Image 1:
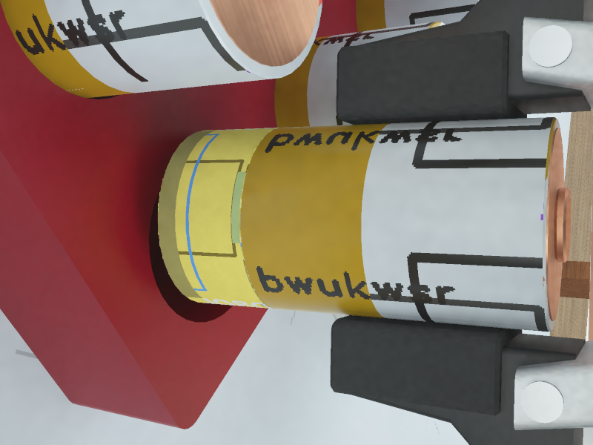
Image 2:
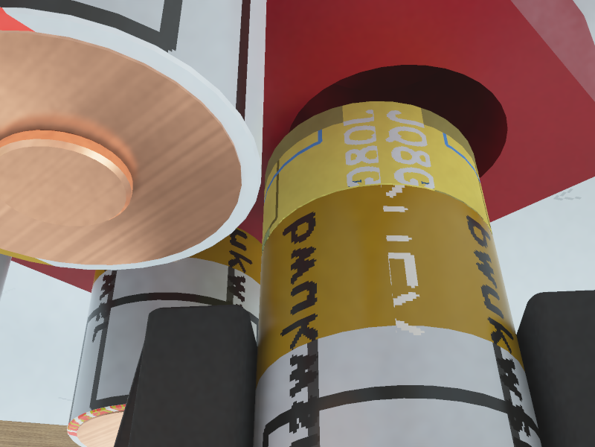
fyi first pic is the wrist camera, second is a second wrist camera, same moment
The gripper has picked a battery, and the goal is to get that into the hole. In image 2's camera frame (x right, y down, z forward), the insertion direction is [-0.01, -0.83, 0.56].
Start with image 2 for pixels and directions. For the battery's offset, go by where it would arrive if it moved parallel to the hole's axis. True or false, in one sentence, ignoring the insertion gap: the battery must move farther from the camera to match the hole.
False, it must not move farther from the camera.

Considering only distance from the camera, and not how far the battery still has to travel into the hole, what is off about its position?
It is too far from the camera

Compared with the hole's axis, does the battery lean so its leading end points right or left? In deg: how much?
Left, 1 deg

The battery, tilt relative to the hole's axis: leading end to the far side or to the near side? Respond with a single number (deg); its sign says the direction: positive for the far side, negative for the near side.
+7

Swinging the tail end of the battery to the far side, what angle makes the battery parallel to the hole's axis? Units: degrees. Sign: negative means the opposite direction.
+7
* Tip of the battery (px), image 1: [207, 216]
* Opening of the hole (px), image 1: [208, 237]
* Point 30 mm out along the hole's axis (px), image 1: [382, 244]
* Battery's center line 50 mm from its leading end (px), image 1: [557, 224]
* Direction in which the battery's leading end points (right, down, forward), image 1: [-0.91, -0.02, 0.42]
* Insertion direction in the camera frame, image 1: [-0.85, -0.02, 0.52]
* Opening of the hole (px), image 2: [395, 146]
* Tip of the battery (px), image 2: [369, 181]
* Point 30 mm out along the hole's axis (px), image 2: [421, 380]
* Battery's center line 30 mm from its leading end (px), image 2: [389, 404]
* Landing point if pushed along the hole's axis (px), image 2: [368, 165]
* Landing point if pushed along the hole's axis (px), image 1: [194, 216]

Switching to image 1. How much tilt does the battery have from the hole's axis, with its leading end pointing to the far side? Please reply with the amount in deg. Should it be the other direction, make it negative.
-7

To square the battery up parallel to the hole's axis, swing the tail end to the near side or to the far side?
Near side
